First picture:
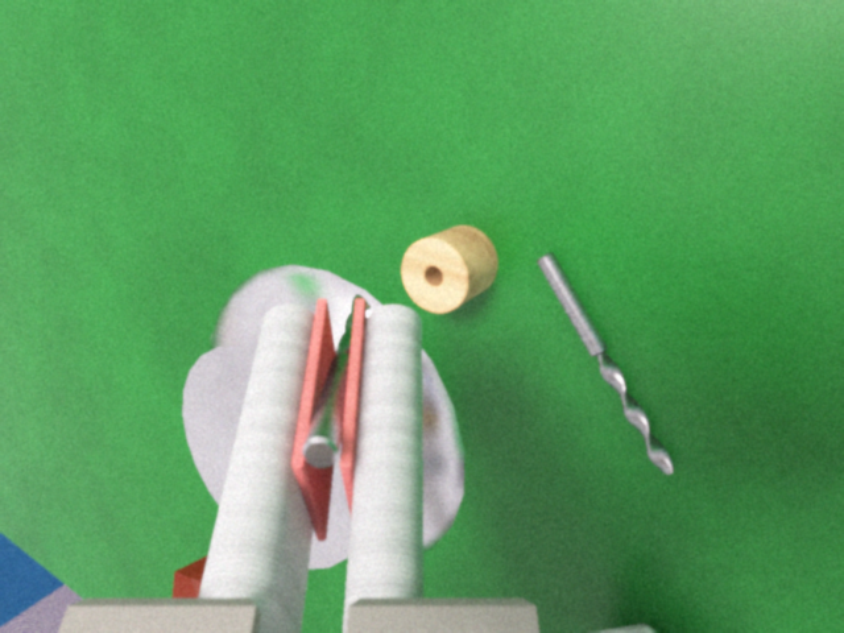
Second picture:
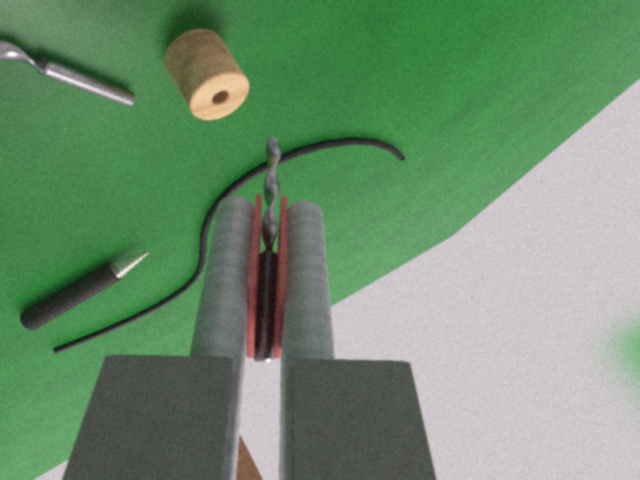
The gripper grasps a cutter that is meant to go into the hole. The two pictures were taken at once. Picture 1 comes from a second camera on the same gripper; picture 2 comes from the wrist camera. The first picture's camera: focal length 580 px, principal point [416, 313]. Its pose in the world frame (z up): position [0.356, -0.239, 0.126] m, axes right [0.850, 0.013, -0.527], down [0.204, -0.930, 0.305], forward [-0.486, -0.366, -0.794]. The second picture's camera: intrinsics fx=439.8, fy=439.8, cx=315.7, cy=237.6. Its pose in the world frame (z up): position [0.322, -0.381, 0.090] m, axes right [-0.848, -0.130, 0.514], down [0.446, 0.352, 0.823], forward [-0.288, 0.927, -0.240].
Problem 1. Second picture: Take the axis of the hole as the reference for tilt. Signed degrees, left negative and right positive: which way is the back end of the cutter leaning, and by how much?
-31°

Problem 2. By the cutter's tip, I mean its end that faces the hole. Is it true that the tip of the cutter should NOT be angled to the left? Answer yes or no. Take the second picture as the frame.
no

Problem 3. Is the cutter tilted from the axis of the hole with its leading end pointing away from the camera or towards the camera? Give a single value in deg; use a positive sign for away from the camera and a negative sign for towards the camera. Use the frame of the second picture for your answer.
+9

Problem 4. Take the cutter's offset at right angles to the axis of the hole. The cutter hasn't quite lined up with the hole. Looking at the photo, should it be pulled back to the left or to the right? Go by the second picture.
It should be pulled back to the left.

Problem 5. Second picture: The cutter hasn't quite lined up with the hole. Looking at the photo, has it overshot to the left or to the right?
It has overshot to the right.

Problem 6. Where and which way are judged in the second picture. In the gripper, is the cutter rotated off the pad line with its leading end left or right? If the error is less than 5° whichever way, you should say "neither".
neither

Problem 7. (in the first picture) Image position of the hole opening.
[433, 276]

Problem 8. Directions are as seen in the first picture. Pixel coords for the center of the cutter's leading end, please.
[362, 302]

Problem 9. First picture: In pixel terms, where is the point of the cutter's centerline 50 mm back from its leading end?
[327, 427]

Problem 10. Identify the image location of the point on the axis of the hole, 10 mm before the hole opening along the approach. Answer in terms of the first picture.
[409, 288]

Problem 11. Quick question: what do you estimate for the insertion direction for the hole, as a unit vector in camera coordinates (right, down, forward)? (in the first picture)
[0.53, -0.30, 0.79]

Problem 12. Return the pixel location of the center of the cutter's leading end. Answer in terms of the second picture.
[274, 139]

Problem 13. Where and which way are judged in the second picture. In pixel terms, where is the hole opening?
[220, 98]

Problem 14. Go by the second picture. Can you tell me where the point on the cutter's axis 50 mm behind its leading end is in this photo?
[264, 333]

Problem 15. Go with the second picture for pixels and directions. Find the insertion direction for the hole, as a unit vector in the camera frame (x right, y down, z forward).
[-0.51, -0.82, 0.24]

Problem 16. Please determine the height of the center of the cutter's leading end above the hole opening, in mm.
18.9 mm

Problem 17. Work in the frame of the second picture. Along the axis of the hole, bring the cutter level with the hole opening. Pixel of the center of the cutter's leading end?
[240, 86]

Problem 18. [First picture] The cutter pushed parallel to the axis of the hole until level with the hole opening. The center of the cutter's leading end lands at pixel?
[410, 279]

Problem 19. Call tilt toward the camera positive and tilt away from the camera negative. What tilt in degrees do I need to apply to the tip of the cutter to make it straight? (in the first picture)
+29°
